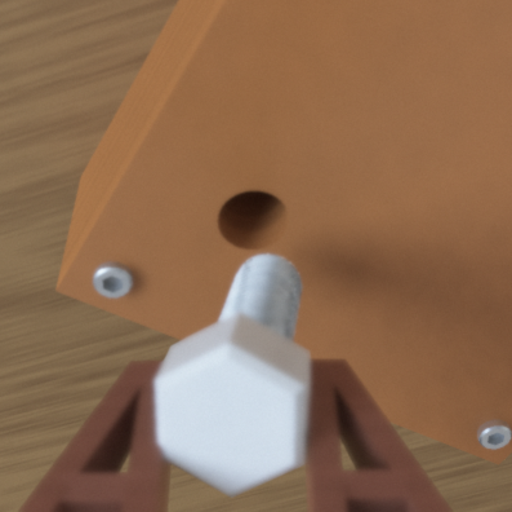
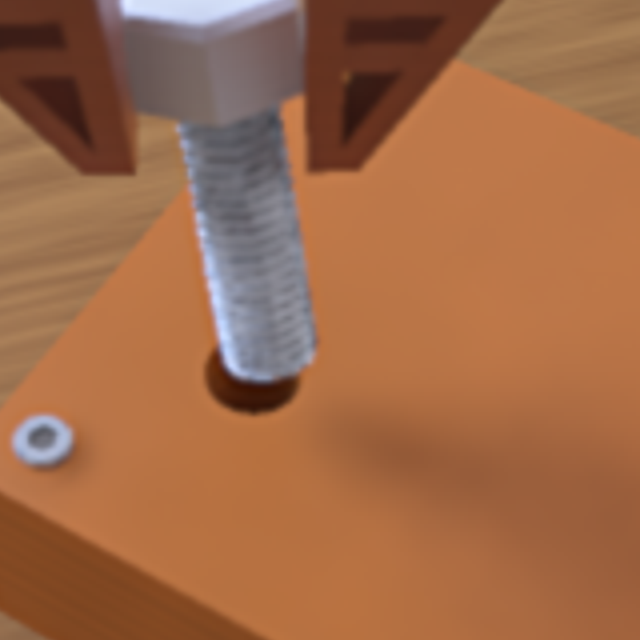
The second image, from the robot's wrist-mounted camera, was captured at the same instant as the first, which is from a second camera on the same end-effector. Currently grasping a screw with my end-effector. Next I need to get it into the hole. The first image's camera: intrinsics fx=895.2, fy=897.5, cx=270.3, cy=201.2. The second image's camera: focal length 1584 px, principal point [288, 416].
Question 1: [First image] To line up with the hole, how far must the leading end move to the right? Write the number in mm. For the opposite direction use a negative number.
-1.2
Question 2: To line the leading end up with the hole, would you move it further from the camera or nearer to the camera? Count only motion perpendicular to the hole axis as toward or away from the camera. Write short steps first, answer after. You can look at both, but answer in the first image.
The first image: leading end at [268, 284], hole at [253, 220]
The second image: leading end at [271, 353], hole at [253, 373]
Let g be the gap along the axis, d the offset away from the first image's camera, and s the offset to the right in the first image
s ≈ 1.2 mm
In the first image it looks 7.5 mm out along the axis: 0.57 g + 0.82 d - 0.01 s = 7.5
In the second image it looks 1.7 mm out along the axis: 0.57 g - 0.82 d + 0.06 s = 1.7
Solving: g = 8.0 mm, d = 3.6 mm
Final answer: nearer
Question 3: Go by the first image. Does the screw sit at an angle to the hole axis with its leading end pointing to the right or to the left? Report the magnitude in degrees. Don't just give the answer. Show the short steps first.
Leading end at [268, 284]
30 mm back along its center line: [233, 410]
If it were straight, that would be at [288, 493]
The difference has a component of 46.9 px to the left
At about 11.4 px/mm, that's 46.9 / 11.4 = 4.1 mm
Its back end leans asin(4.1 / 30) = 8° that way, so its leading end points to the right
Final answer: 8° right
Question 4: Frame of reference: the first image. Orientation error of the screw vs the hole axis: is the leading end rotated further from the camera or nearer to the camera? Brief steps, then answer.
Leading end at [268, 284]
30 mm back along its center line: [233, 410]
If it were straight, that would be at [288, 493]
The difference has a component of 71.6 px nearer to the camera
At about 7.77 px/mm, that's 71.6 / 7.77 = 9.2 mm
Its back end leans asin(9.2 / 30) = 18° that way, so its leading end points further from the camera
Final answer: further
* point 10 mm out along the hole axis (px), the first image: [257, 270]
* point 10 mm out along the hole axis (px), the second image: [254, 305]
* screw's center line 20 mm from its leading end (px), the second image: [234, 143]
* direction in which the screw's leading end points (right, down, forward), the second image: [0.13, 0.76, 0.63]
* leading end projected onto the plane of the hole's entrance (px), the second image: [269, 406]
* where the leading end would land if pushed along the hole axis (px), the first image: [265, 243]
